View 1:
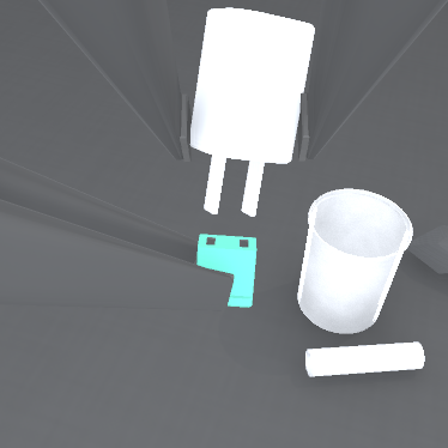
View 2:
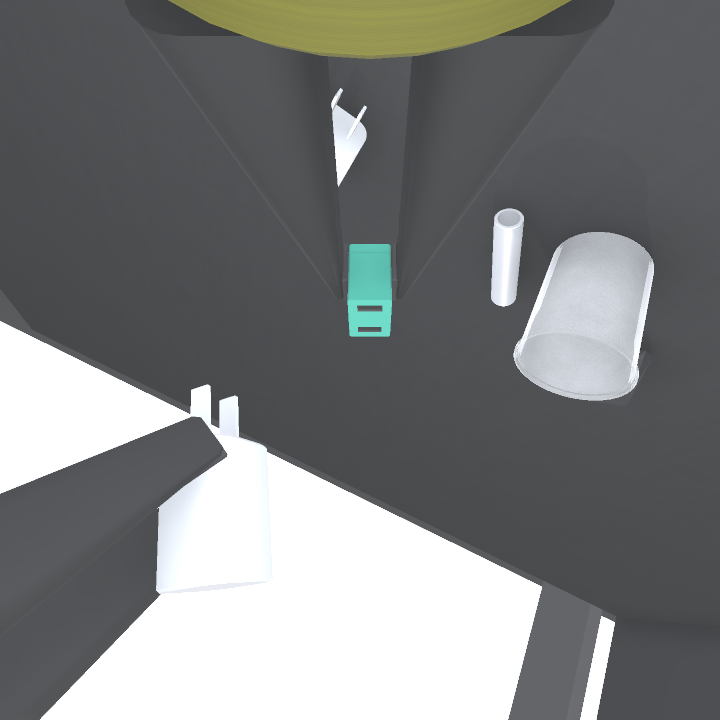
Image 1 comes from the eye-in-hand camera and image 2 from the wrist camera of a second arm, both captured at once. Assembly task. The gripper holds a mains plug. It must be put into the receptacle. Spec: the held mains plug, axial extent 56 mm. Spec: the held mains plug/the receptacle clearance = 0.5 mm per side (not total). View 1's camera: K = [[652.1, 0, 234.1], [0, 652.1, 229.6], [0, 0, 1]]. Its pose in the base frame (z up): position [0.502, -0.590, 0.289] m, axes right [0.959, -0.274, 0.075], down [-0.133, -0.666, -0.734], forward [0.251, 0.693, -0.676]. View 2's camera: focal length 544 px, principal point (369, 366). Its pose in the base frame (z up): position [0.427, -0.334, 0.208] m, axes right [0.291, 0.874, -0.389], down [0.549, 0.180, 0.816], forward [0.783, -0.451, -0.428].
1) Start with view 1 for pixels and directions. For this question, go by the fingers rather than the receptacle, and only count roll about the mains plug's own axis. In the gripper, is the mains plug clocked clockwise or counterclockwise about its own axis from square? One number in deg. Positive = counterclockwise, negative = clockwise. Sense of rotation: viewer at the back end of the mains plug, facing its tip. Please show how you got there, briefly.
Across its tip, its midline runs from (208, 212) to (250, 214)
Square in the fingers, that would run from (206, 209) to (253, 217)
So it's rolled about 28° counterclockwise
=> 28
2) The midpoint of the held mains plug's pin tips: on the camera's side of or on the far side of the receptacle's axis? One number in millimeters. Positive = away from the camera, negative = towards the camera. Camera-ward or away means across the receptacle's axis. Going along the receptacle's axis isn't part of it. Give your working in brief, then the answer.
View 1: tip at (229, 213), receptacle at (227, 242)
View 2: tip at (215, 392), receptacle at (369, 319)
Let g be the gap along the axis, d the offset away from view 1's camera, and s the offset to the right in view 1
s ≈ 0.0 mm
In view 1 it looks 8.7 mm out along the axis: 0.94 g + 0.35 d = 8.7
In view 2 it looks -48.1 mm across the axis (right is positive): 1.0 d = -48.1
Solving: g = 27.2 mm, d = -48.1 mm
=> -48.1
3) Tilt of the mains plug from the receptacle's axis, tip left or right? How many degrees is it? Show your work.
Tip at (229, 213)
50 mm back along its center line: (257, 41)
If it were straight, that would be at (241, 39)
The difference has a component of 16.4 px right
At about 3.61 px/mm, that's 16.4 / 3.61 = 4.5 mm
Its back end leans asin(4.5 / 50) = 5° that way, so its tip points left
=> 5° left
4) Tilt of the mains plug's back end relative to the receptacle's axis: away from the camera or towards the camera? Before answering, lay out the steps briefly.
If it were straight, the mains plug would be seen about 72° from end-on
It's seen about 79° from end-on
Its back end leans 79 - 72 = 7° away from the camera, so its tip points towards the camera
=> Away
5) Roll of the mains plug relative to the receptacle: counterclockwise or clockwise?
Counterclockwise
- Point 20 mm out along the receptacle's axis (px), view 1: (231, 192)
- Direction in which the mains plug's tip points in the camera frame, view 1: [-0.16, 0.96, 0.22]
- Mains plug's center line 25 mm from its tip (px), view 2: (215, 472)
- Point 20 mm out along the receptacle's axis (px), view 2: (369, 371)
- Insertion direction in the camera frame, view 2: [0.00, -0.88, 0.48]
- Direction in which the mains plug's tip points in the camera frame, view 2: [-0.12, -0.91, 0.39]
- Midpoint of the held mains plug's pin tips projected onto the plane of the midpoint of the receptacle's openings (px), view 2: (226, 318)
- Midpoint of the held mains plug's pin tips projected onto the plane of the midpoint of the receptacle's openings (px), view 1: (223, 296)
